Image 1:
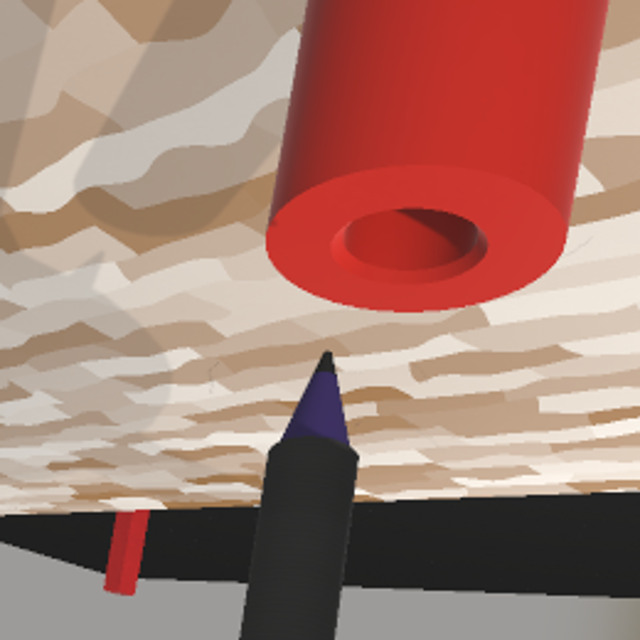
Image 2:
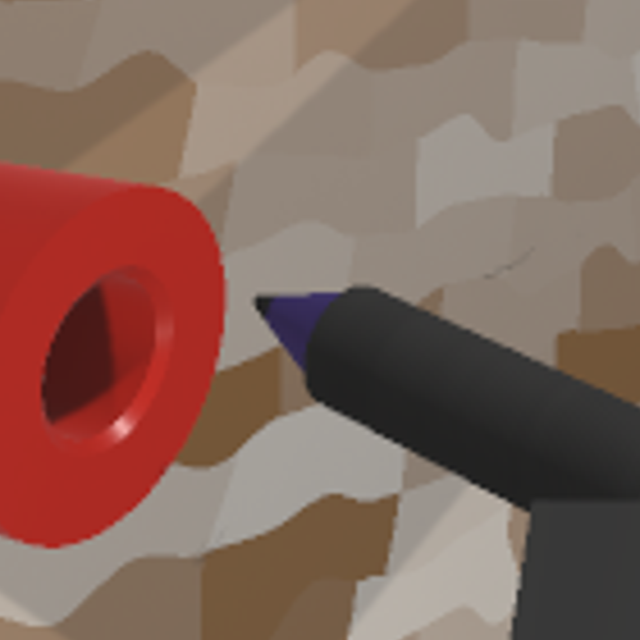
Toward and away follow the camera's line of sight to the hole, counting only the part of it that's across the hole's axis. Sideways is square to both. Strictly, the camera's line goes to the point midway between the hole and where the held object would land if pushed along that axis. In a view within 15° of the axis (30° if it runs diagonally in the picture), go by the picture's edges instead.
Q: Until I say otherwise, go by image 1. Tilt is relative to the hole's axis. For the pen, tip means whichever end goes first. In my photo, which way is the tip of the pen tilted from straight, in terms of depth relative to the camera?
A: Away from the camera

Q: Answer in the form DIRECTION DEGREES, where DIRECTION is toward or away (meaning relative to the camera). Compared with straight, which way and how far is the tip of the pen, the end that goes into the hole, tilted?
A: away 10

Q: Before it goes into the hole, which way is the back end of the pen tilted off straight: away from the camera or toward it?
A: The back end is tilted 10° toward the camera.

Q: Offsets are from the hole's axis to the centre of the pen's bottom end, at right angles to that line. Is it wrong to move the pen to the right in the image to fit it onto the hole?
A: No

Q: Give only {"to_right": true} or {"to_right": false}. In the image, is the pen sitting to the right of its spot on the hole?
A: {"to_right": false}

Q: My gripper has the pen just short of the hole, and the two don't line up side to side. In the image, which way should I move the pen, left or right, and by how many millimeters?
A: Right, 5 mm

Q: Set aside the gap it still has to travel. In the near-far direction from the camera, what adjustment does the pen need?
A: Move it nearer the camera.

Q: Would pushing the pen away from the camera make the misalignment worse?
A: Yes

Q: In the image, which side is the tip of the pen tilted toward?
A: Left

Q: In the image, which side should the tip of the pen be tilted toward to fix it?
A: Right

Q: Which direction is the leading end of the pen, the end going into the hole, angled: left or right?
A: left
